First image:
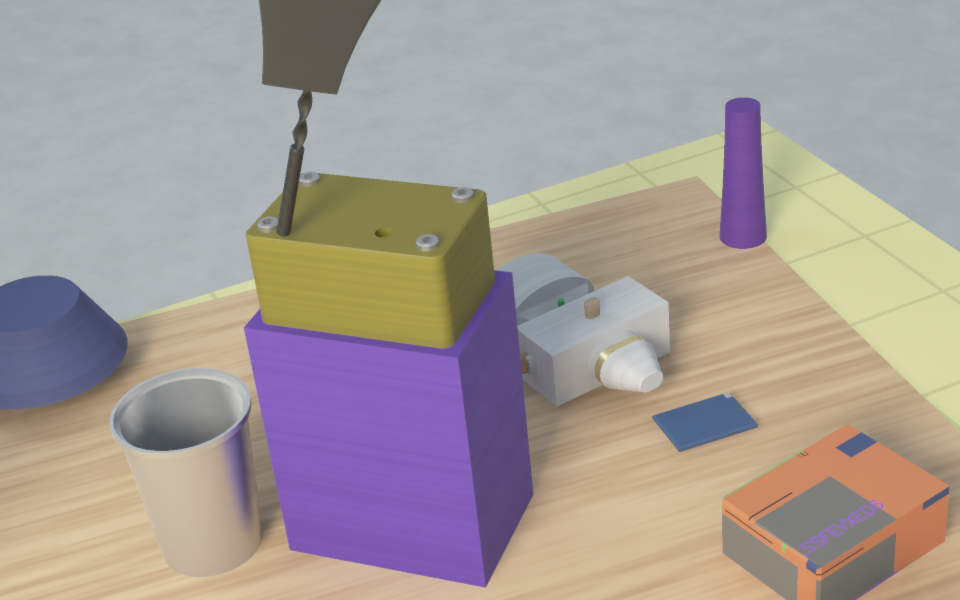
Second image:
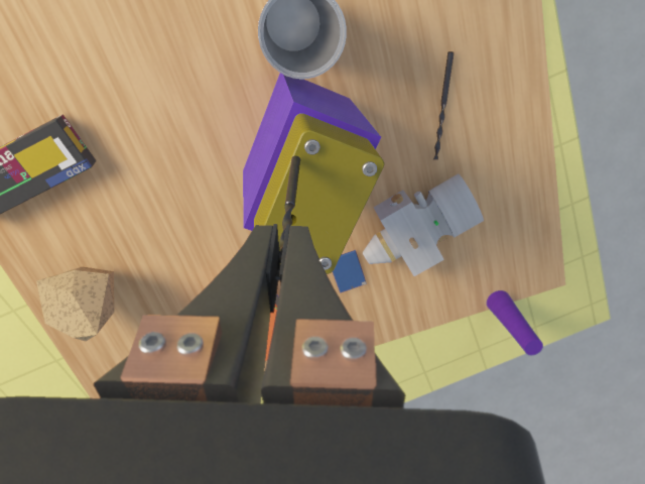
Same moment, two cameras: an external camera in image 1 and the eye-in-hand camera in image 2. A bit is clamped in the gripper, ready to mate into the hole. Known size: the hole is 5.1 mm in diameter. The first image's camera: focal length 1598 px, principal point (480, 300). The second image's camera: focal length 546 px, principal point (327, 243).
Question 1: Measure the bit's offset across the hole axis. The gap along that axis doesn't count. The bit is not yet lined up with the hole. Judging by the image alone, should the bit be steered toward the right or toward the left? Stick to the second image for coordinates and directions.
Toward the left
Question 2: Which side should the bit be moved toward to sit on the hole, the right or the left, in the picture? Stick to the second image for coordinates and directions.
left
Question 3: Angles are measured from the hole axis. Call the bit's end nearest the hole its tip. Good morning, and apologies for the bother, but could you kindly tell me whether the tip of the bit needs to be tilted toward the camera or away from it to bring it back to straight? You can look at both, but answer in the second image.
Away
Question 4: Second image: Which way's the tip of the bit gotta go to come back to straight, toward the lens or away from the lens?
Away
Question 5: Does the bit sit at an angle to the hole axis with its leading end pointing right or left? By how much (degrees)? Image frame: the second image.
Right, 13 degrees
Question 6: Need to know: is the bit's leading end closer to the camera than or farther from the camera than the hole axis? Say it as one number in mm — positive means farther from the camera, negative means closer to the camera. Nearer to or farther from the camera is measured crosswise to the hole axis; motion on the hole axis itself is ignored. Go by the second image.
-24.9
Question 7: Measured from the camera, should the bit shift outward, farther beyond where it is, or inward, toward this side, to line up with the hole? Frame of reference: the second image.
Outward
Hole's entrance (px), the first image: (384, 232)
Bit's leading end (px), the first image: (283, 233)
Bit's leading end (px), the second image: (296, 159)
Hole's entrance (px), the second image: (290, 219)
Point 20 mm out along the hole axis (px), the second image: (295, 242)
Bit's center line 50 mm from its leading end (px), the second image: (283, 250)
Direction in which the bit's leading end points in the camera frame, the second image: [0.04, -0.69, 0.72]
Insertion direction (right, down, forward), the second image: [-0.14, -0.45, 0.88]
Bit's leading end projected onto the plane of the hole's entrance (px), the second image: (295, 157)
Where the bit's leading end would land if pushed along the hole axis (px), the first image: (284, 237)
